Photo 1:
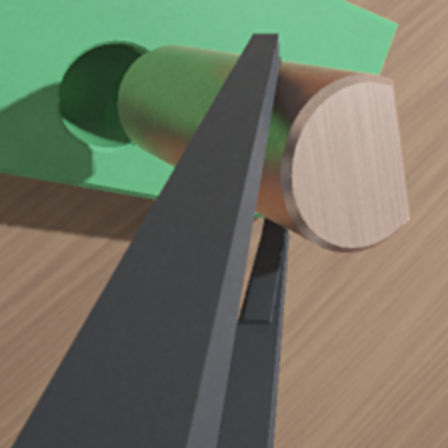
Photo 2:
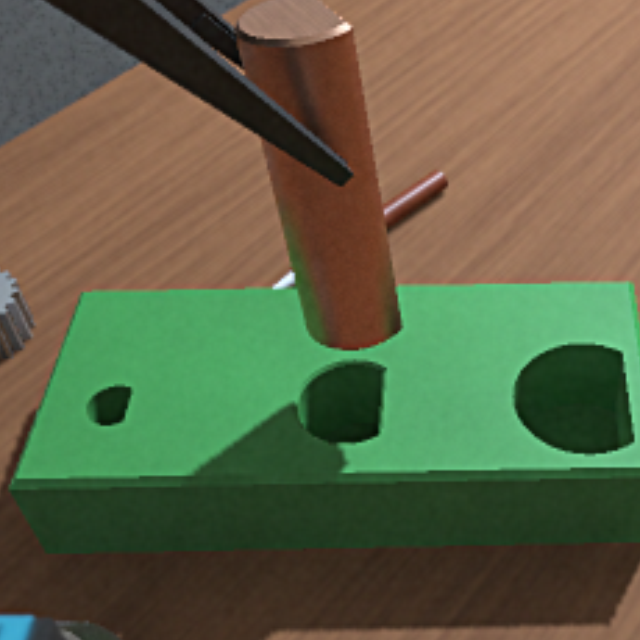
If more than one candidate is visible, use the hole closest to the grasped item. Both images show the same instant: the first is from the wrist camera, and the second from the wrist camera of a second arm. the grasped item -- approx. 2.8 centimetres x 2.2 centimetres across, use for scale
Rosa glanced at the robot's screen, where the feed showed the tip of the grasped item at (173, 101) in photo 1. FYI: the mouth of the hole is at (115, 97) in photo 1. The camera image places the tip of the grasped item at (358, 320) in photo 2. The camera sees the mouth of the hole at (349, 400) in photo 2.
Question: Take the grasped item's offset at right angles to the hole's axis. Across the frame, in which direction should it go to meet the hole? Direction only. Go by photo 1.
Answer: left

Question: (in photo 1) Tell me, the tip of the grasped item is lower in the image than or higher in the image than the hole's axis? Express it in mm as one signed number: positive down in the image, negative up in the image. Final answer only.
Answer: -4

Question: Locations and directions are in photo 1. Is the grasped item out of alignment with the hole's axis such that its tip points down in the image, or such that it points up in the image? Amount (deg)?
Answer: down, 8°

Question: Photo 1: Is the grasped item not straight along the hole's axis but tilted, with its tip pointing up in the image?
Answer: no

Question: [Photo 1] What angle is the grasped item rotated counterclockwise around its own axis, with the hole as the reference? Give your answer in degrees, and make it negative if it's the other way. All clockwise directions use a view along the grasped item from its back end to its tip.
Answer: +29

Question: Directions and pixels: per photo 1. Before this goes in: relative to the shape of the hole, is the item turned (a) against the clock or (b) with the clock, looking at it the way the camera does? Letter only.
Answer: a
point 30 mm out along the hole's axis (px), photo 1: (154, 128)
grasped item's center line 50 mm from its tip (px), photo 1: (264, 132)
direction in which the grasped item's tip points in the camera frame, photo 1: [-0.56, -0.14, 0.82]
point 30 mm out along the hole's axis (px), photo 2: (337, 326)
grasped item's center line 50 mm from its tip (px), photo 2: (325, 155)
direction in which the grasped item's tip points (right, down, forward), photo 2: [0.07, 0.77, 0.63]
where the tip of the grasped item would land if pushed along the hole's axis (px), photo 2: (367, 382)
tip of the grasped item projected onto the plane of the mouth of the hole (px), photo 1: (139, 78)
